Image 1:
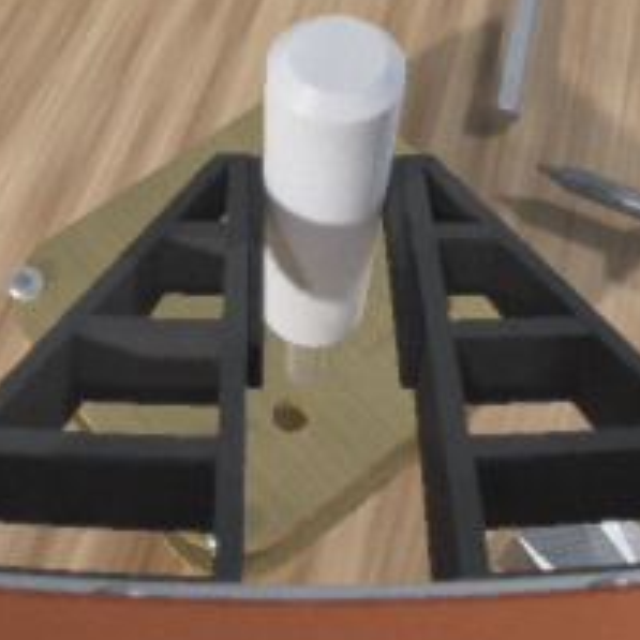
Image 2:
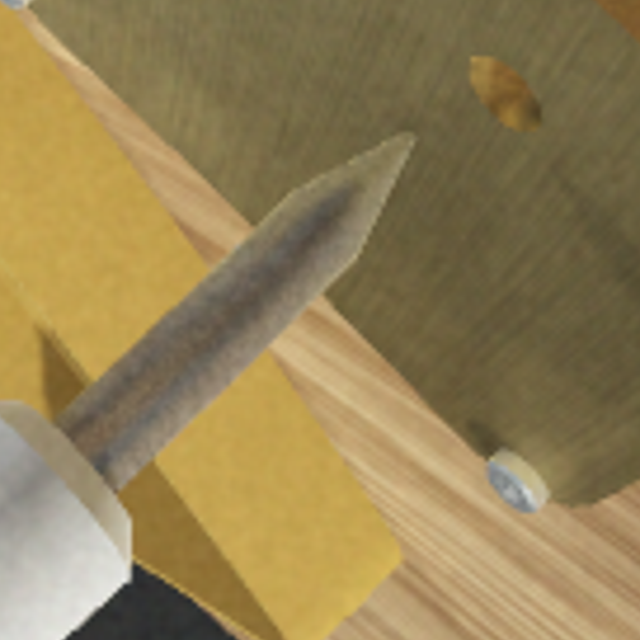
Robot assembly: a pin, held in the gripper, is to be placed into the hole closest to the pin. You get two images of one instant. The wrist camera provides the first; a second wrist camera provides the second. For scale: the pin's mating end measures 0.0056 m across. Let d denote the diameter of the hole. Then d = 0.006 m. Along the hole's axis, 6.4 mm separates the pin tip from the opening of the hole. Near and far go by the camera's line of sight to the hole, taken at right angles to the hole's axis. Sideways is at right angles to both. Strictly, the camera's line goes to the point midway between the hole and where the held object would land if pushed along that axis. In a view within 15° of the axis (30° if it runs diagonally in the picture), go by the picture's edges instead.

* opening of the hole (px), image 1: (290, 415)
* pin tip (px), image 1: (303, 389)
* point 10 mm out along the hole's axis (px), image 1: (293, 391)
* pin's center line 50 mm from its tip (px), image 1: (320, 228)
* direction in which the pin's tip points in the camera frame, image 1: [0.00, 0.65, 0.76]
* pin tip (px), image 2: (411, 135)
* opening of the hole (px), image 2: (504, 94)
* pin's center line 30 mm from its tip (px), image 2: (62, 476)
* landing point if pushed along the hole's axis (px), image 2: (473, 69)
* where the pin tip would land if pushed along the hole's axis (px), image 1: (301, 404)
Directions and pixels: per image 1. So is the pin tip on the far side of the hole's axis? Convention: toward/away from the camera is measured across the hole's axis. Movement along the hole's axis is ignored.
yes
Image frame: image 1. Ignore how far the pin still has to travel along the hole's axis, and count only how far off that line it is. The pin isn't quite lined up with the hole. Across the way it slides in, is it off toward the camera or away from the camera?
away
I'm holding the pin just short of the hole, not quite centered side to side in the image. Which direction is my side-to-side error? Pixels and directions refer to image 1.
Rightward.
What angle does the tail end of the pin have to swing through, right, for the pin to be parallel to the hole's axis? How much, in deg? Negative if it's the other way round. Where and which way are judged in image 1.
0
